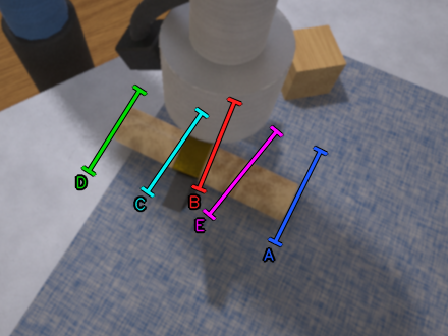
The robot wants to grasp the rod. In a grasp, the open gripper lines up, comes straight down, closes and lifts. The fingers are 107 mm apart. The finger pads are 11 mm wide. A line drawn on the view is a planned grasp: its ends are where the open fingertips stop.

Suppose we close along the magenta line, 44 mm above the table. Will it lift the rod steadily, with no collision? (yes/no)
no
